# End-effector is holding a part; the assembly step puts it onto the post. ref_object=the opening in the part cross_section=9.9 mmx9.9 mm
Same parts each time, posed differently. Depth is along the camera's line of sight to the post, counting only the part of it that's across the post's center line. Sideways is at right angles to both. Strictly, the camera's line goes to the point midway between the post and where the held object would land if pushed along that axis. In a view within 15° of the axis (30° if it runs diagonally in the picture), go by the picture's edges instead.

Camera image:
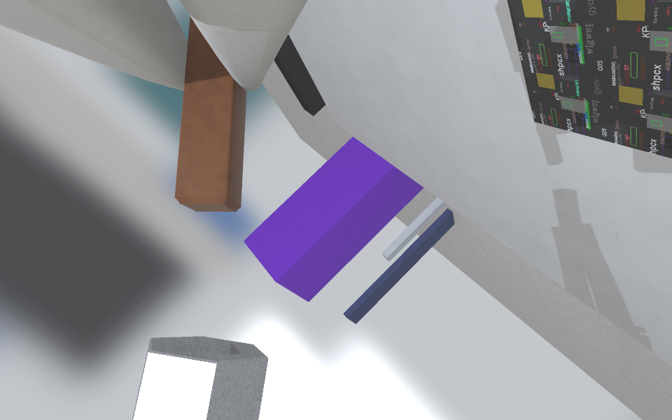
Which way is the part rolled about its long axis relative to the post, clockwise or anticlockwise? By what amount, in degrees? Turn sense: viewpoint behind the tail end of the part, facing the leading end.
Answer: 25° clockwise

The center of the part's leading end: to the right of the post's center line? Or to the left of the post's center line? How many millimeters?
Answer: 1.4 mm right

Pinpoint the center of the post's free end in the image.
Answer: (209, 208)

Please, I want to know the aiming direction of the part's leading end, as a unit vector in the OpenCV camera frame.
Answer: [0.13, -0.97, 0.19]

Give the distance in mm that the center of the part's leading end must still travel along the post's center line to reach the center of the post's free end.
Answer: 24.6 mm

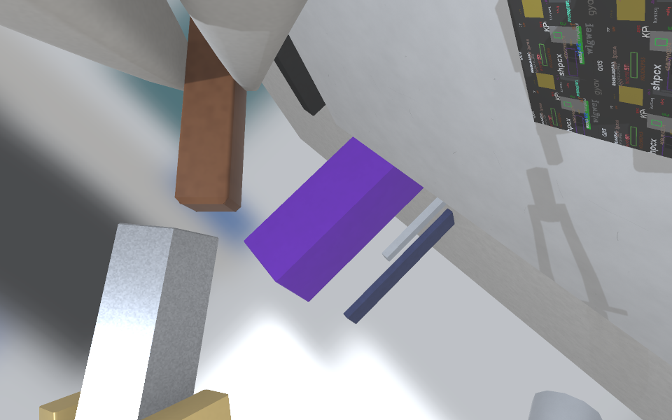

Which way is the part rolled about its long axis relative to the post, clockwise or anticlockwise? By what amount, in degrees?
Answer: 28° clockwise

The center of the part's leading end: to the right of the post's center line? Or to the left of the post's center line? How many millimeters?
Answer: 7.0 mm left

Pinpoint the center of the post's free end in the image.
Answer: (209, 208)

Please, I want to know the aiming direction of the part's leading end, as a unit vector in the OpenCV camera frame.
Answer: [0.09, -0.97, 0.22]

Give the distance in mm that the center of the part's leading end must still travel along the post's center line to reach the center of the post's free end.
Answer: 3.0 mm
